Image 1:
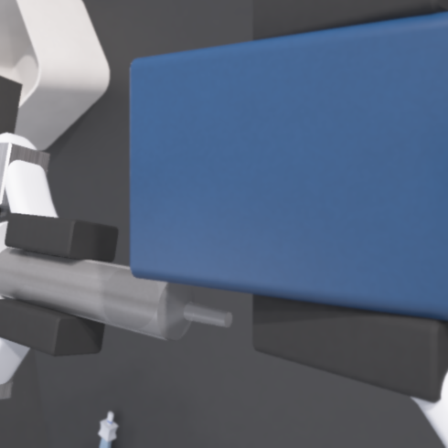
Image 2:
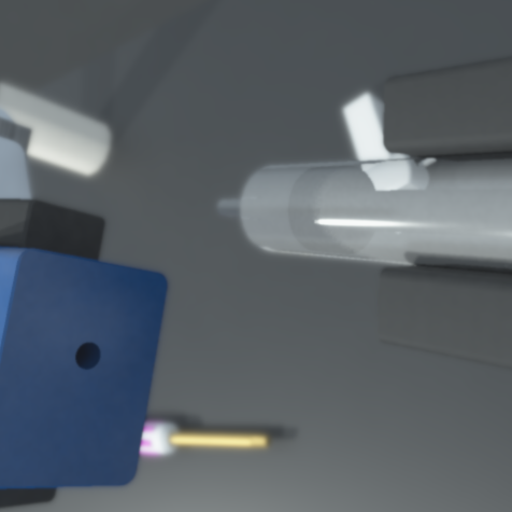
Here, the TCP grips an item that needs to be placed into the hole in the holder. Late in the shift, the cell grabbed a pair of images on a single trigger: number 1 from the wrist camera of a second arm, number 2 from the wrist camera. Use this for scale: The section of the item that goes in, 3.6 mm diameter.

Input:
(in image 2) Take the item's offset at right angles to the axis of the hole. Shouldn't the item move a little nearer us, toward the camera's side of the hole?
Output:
Yes

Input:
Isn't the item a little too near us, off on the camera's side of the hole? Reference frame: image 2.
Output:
No

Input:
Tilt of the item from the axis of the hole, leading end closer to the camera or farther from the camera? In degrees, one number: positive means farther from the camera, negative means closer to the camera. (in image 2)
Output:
-4

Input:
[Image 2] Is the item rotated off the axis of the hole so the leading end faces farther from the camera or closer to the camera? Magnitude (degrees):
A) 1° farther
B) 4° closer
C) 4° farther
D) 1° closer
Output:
B

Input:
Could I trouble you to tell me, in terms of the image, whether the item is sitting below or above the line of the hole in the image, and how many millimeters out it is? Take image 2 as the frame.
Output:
Above, 25.3 mm

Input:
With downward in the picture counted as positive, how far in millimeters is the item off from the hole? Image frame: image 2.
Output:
-25.3 mm

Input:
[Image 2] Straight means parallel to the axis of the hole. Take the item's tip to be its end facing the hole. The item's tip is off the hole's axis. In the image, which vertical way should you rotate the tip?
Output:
Down

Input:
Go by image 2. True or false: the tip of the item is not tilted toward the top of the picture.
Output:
False
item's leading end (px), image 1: (228, 319)
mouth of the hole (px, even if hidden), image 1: (175, 183)
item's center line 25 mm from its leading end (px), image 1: (129, 297)
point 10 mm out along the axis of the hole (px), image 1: (127, 183)
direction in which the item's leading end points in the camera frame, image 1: [0.76, 0.03, -0.65]
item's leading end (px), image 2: (223, 207)
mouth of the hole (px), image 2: (88, 355)
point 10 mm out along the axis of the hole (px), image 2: (118, 367)
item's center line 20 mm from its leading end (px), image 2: (310, 209)
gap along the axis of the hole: 0.3 mm
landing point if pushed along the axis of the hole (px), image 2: (222, 207)
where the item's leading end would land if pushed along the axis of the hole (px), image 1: (229, 319)

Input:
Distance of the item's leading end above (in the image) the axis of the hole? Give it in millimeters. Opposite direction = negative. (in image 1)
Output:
-23.0

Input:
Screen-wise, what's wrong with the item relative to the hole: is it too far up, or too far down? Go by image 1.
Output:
It's too far down on the screen.
